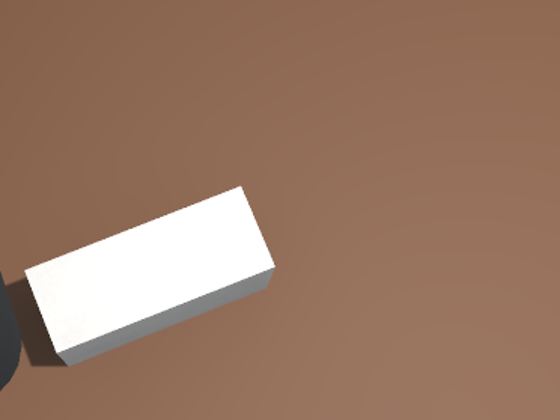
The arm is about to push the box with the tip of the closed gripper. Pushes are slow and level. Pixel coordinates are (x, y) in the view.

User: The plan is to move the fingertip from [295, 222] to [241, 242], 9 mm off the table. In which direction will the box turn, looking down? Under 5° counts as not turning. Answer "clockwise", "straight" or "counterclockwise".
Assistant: straight
